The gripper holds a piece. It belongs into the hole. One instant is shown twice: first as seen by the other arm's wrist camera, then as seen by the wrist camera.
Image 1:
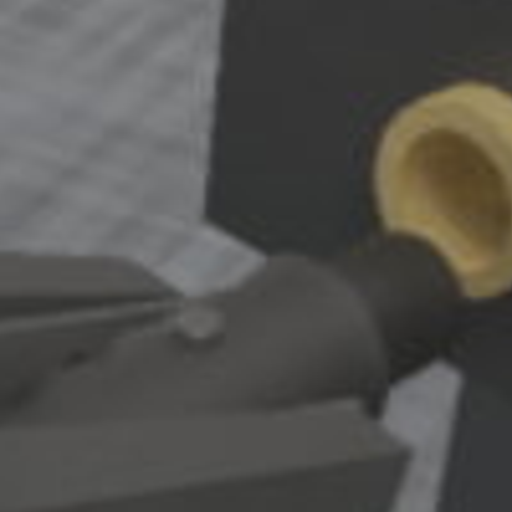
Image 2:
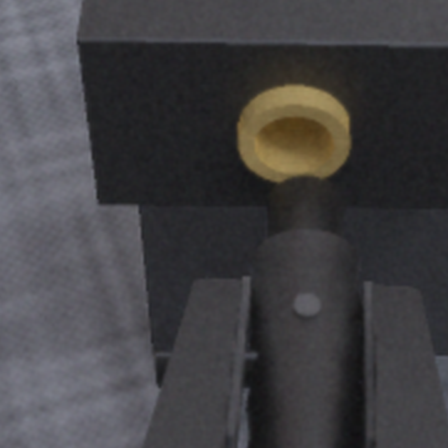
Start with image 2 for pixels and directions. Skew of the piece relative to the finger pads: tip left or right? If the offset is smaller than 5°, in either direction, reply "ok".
ok
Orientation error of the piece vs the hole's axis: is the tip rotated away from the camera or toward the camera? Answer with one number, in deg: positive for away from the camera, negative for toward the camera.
-2
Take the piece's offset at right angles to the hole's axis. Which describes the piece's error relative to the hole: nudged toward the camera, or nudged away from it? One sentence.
It's nudged away from the camera.
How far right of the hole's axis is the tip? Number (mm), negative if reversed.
1.2
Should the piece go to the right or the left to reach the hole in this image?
The left
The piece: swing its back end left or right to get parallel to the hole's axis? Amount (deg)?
0°
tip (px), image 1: (415, 294)
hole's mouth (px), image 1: (453, 200)
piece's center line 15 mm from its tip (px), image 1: (252, 384)
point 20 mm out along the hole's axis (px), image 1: (236, 307)
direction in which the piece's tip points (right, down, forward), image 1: [0.70, -0.46, 0.54]
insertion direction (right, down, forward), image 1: [0.70, -0.44, 0.57]
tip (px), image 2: (305, 199)
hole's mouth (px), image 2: (294, 145)
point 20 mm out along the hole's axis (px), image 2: (294, 278)
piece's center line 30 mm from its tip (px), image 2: (305, 423)
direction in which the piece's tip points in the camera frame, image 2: [-0.01, -0.75, 0.67]
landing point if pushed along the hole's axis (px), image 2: (305, 173)
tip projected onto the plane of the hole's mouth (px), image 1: (457, 271)
